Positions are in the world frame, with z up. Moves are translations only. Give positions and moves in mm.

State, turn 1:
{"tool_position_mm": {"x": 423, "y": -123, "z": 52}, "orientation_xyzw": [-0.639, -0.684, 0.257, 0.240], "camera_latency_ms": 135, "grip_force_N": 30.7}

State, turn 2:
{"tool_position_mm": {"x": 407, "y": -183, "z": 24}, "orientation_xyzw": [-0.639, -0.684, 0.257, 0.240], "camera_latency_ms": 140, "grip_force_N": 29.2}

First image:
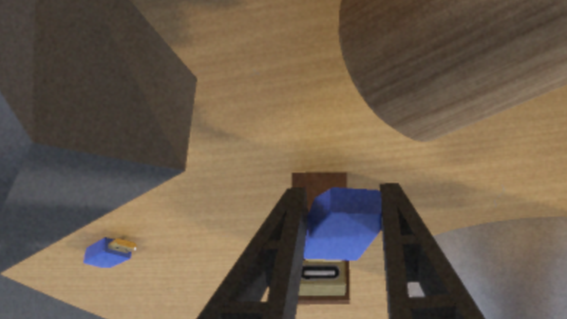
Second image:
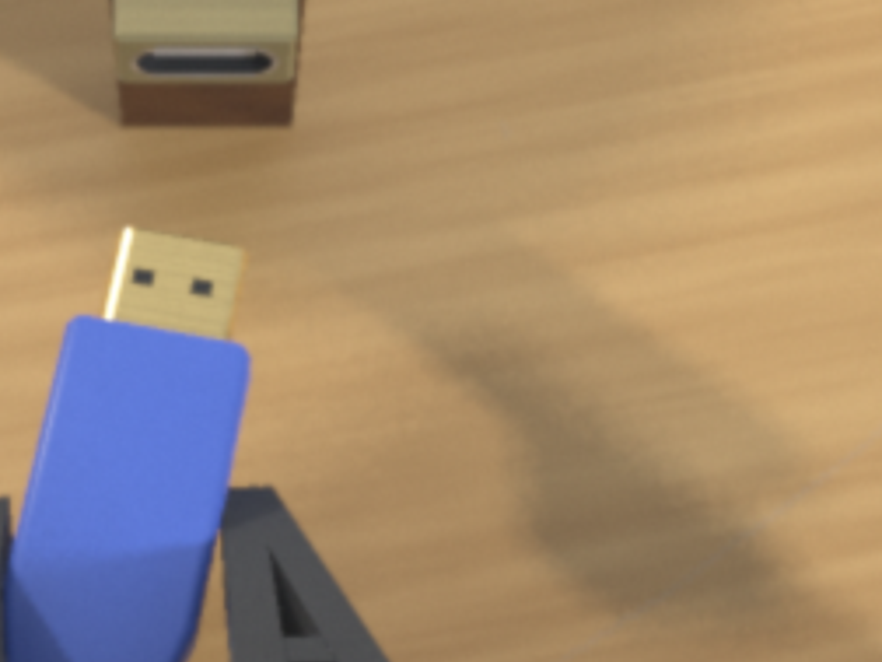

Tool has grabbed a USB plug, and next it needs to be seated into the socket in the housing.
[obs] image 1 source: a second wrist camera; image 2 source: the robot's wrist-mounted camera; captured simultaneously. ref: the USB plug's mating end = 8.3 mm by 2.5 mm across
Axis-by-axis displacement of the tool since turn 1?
{"x": -16, "y": -60, "z": -28}

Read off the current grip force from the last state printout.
29.2 N

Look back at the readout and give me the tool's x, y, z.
{"x": 407, "y": -183, "z": 24}
